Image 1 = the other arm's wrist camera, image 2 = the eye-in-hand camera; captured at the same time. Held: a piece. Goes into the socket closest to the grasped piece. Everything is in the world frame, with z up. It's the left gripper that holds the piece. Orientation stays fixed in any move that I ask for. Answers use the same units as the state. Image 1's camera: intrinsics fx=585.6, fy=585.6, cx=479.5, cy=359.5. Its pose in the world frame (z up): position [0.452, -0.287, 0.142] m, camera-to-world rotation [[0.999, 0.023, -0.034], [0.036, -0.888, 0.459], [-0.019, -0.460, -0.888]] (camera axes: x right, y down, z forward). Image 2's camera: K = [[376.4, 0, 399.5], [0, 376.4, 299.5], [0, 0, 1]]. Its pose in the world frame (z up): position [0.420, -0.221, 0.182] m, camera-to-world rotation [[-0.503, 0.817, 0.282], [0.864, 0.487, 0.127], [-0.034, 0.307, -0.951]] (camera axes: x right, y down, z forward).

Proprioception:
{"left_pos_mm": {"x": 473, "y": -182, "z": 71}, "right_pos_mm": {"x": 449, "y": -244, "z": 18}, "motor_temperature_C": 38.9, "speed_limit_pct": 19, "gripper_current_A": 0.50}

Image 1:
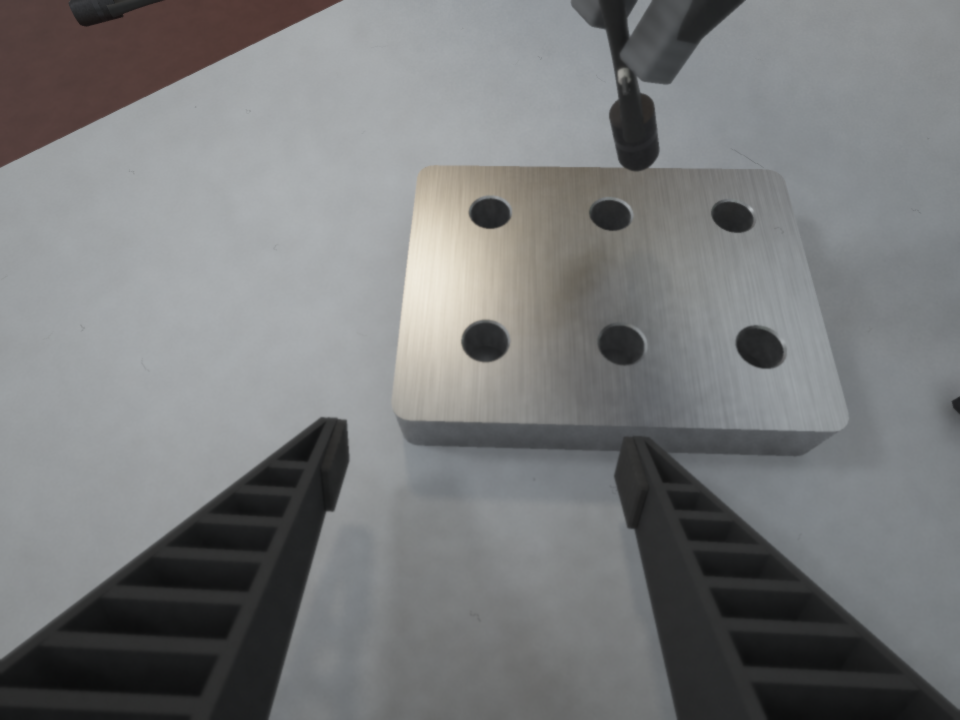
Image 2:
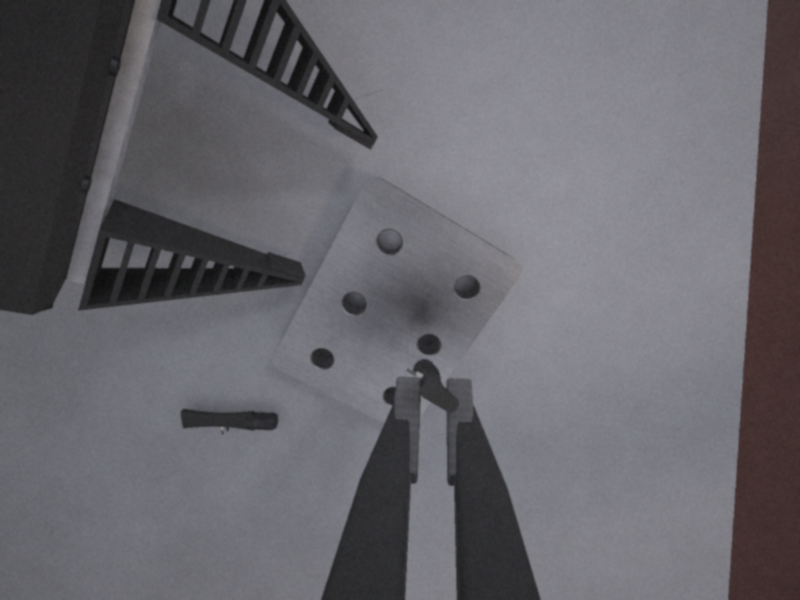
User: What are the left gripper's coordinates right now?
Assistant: {"x": 473, "y": -182, "z": 71}

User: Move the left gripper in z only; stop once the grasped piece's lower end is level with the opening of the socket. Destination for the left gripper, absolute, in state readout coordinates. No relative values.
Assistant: {"x": 473, "y": -182, "z": 49}

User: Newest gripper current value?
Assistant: 0.50 A

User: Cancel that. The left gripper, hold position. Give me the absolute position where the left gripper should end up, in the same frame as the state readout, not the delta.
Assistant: {"x": 473, "y": -182, "z": 71}
